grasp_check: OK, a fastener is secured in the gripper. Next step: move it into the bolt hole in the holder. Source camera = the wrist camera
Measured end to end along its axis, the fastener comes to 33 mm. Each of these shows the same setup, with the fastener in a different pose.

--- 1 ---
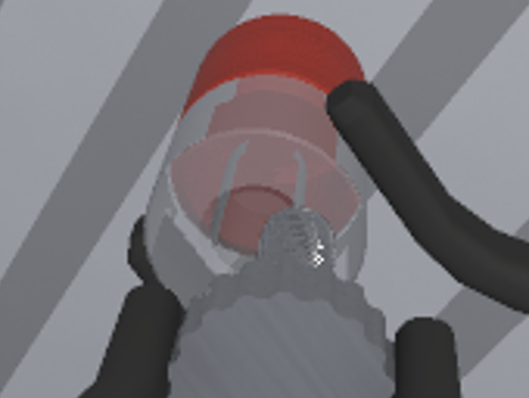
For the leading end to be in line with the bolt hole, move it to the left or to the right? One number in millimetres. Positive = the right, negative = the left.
-5
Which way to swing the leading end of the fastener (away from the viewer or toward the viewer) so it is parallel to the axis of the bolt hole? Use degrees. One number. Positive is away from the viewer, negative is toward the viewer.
0.0
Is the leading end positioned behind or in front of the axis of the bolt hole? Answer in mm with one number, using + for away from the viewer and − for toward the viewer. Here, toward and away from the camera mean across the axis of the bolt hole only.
-1
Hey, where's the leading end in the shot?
(297, 240)
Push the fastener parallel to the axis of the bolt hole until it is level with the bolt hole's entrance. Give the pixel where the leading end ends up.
(298, 237)

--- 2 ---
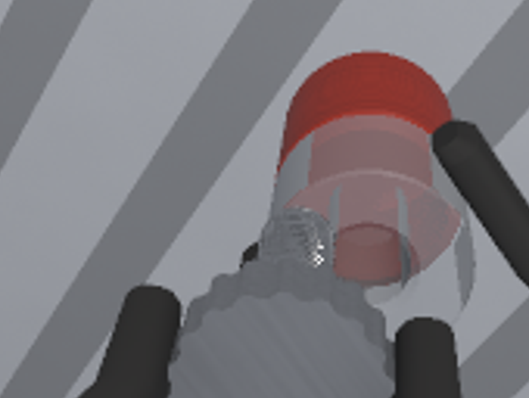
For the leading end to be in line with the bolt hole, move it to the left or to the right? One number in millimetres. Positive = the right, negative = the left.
8
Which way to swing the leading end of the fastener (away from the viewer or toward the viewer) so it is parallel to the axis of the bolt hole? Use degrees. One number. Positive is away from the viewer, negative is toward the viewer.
0.0
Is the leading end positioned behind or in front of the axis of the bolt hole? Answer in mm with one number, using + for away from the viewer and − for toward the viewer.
-7
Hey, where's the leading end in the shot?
(297, 240)
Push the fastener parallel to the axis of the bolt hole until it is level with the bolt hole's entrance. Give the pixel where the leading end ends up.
(301, 212)

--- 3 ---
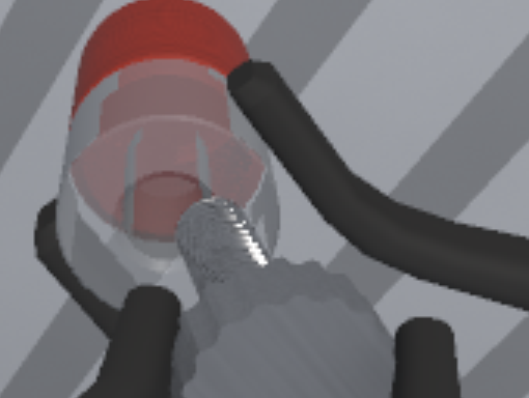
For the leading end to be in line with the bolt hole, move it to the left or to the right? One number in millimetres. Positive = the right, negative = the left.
-4
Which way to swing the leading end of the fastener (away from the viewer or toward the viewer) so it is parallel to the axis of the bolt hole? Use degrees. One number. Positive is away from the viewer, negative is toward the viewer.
1.9
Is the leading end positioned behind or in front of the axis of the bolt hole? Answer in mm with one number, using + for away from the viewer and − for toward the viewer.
0
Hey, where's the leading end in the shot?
(211, 230)
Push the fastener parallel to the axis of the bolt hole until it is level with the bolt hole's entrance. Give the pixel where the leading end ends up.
(210, 223)
